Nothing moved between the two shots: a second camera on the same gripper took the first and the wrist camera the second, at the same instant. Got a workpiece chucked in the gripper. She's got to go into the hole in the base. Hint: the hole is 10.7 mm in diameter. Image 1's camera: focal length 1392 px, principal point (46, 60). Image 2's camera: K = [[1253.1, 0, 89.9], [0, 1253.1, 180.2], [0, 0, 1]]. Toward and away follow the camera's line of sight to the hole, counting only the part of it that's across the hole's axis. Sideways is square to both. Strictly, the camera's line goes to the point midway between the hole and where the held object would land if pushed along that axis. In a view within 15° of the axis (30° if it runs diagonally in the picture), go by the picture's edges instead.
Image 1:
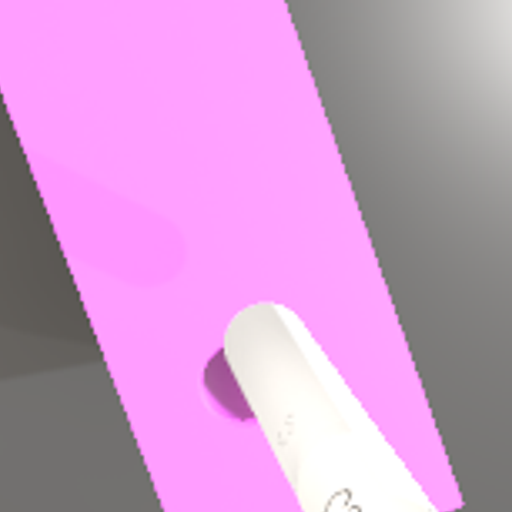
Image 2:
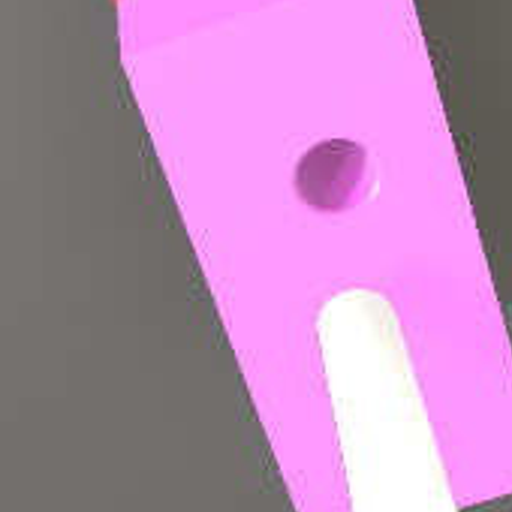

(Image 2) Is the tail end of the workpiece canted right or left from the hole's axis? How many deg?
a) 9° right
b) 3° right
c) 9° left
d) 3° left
d
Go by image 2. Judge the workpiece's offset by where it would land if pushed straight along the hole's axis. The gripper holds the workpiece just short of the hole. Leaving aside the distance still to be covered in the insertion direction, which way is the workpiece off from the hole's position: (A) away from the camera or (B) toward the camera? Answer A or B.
A
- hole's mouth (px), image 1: (244, 382)
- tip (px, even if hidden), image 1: (263, 340)
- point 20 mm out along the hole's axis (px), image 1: (267, 449)
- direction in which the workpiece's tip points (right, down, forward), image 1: [-0.06, -0.15, 0.99]
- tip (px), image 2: (356, 319)
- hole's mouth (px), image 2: (337, 177)
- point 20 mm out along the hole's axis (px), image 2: (367, 247)
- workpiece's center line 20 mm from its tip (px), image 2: (380, 413)
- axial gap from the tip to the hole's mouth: 16.7 mm
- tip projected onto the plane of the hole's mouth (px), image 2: (332, 256)
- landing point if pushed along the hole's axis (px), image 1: (243, 293)
